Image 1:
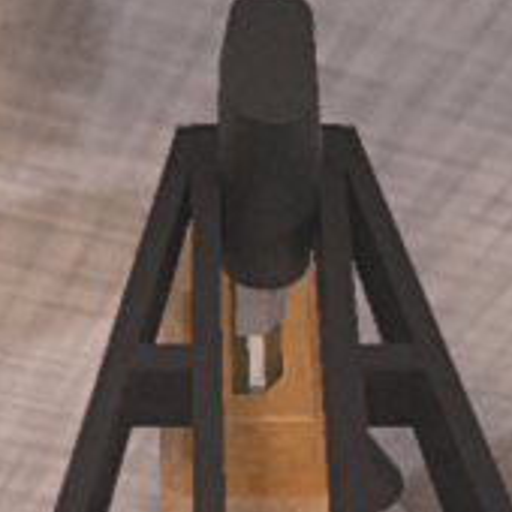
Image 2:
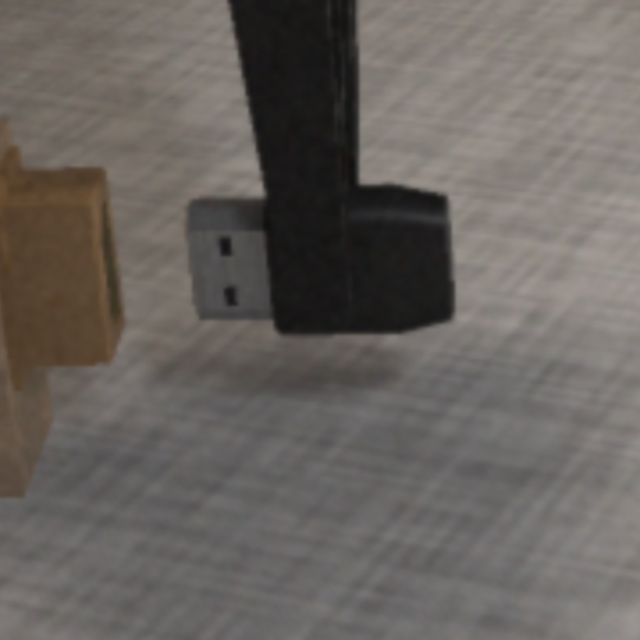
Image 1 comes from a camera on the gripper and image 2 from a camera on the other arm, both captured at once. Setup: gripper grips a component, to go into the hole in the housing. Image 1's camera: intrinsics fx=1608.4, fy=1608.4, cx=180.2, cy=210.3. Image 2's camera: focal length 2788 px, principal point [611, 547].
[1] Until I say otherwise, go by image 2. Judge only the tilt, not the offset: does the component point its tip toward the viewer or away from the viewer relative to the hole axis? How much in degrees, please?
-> away, 0.2 deg
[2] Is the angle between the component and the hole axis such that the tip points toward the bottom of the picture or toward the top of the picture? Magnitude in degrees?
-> up, 0.1 deg
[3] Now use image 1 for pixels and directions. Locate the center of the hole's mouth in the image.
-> [256, 331]
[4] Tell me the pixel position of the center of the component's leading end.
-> [258, 274]
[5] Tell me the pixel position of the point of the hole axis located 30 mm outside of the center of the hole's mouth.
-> [267, 125]
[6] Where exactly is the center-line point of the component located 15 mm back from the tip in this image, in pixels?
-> [265, 169]
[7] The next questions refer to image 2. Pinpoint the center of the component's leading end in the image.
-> [193, 263]
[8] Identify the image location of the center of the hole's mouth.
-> [109, 266]
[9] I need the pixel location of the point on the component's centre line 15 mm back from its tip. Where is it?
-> [325, 260]
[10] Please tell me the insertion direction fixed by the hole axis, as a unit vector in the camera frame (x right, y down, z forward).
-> [-1.00, 0.02, 0.02]
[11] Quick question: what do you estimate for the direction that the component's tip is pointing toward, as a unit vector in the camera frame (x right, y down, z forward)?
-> [-1.00, 0.02, 0.02]
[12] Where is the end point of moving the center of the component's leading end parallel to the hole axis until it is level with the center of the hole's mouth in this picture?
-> [109, 265]
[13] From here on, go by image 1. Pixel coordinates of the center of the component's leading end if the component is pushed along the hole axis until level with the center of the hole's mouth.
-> [255, 332]
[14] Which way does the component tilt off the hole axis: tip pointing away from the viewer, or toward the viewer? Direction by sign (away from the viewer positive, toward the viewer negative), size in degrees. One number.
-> 0.0
